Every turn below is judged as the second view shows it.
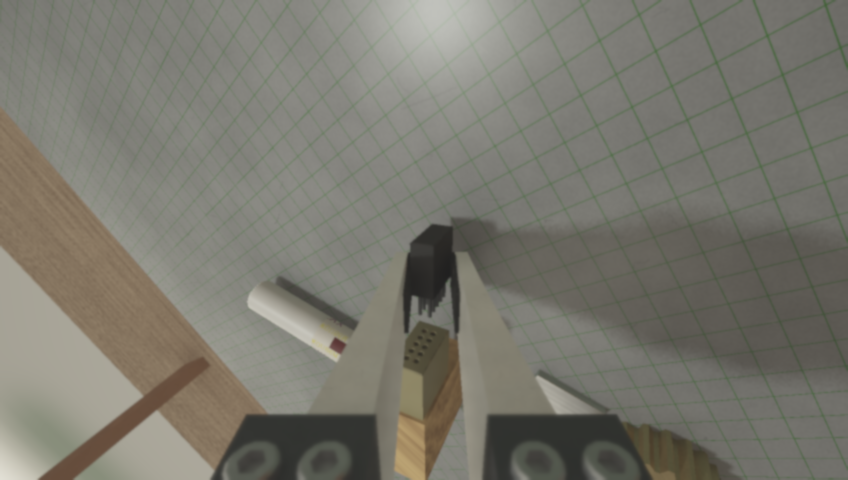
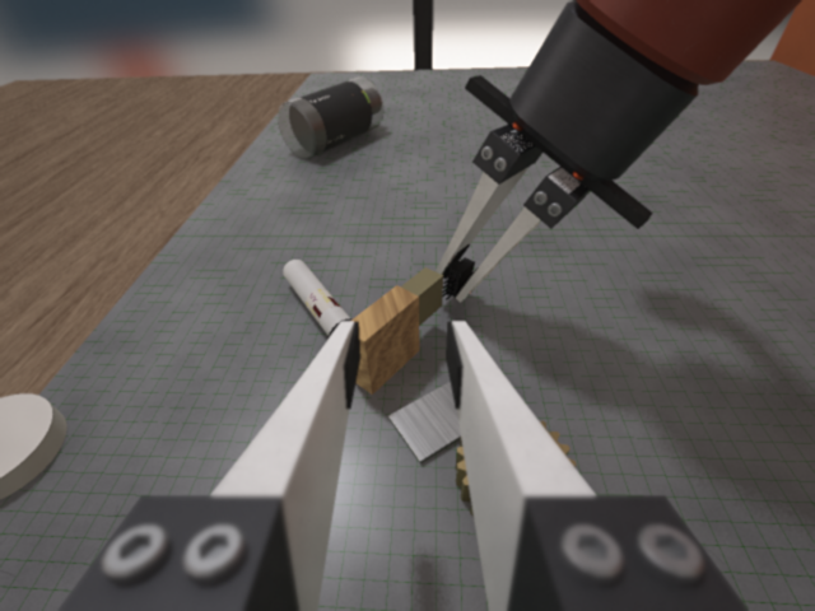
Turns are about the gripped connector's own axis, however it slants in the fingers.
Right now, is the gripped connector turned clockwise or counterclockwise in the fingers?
Counterclockwise
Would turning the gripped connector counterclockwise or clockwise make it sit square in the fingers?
Clockwise
